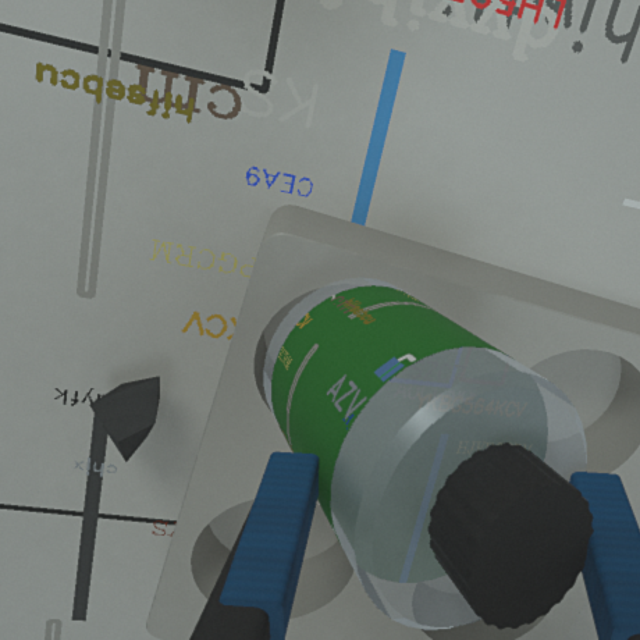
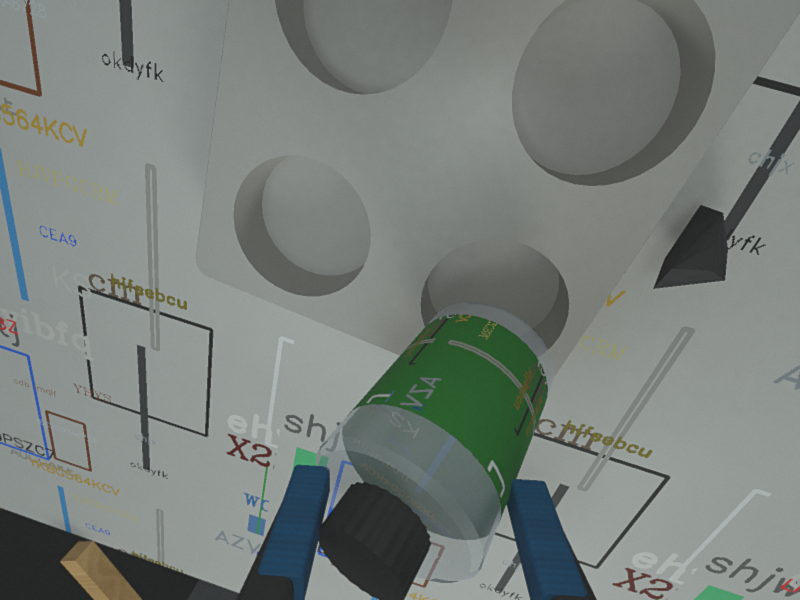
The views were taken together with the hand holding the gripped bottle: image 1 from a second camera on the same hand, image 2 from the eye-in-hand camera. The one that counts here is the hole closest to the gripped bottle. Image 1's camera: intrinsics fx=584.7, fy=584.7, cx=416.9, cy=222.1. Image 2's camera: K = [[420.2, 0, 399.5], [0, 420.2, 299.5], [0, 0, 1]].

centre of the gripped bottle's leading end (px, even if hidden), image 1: (349, 360)
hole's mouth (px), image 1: (346, 366)
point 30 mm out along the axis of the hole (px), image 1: (347, 433)
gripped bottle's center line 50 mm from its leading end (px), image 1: (441, 458)
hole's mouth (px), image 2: (492, 309)
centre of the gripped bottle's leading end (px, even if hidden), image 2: (486, 357)
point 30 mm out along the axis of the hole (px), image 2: (493, 351)
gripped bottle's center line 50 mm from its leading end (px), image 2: (419, 466)
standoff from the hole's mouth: 15 mm
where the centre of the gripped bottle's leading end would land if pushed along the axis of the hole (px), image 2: (486, 335)
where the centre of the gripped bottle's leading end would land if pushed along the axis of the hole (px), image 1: (348, 332)
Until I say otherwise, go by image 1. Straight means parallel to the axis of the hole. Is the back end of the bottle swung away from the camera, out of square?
No
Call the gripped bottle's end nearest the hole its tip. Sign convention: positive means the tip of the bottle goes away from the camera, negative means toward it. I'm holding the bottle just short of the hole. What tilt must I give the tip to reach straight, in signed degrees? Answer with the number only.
-8
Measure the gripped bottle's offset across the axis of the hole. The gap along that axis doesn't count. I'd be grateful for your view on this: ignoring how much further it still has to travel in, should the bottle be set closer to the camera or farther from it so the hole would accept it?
farther
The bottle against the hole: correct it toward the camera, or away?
away
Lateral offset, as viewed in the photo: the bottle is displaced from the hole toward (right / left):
Right
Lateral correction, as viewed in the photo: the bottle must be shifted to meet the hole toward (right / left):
Left
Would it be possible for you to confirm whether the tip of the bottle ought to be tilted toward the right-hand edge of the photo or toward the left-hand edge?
It ought to be tilted toward the right-hand edge.
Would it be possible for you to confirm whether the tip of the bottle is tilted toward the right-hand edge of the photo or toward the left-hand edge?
It is tilted toward the left-hand edge.
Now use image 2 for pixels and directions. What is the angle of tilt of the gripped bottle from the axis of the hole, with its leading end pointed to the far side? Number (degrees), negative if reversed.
-6
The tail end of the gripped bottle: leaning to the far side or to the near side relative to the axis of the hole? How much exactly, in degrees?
far side, 6 degrees
